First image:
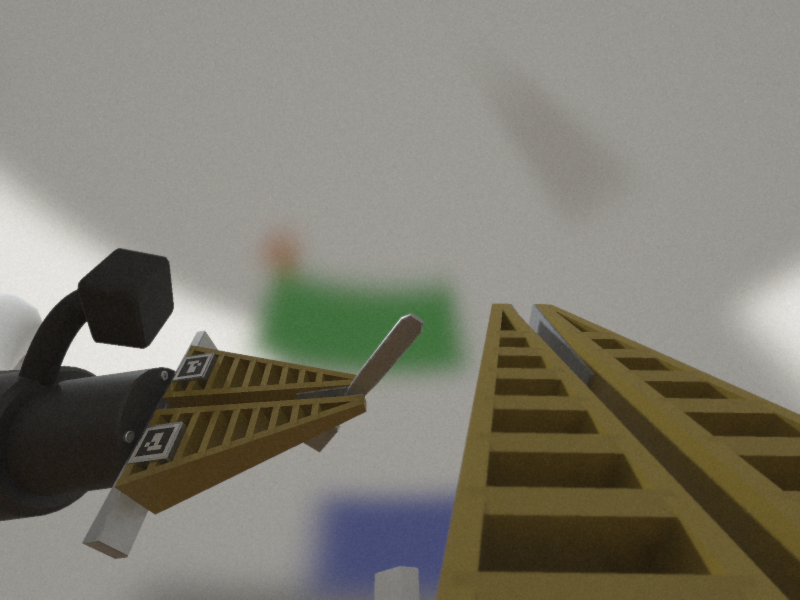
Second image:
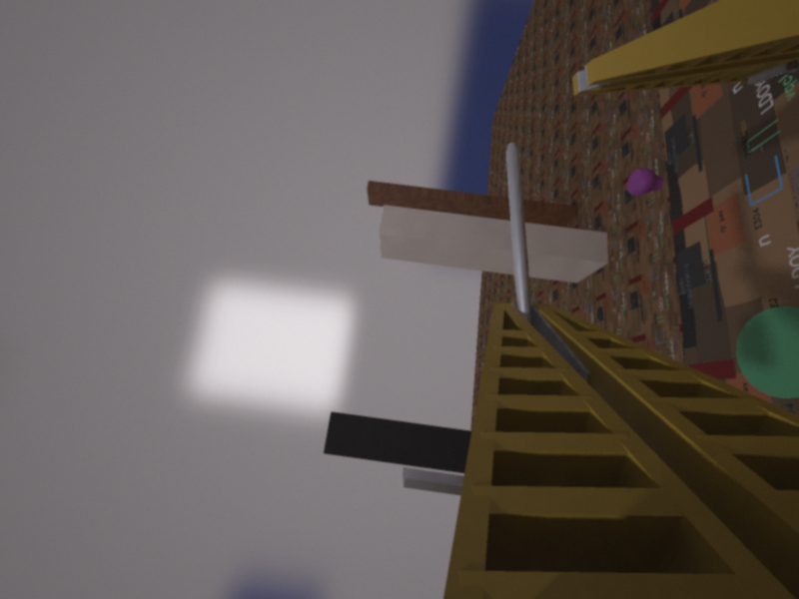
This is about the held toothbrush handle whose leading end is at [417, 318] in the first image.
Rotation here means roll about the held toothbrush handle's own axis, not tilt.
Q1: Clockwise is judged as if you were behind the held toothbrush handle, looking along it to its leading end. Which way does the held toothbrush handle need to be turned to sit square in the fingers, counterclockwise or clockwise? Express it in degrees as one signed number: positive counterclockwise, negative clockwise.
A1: -19
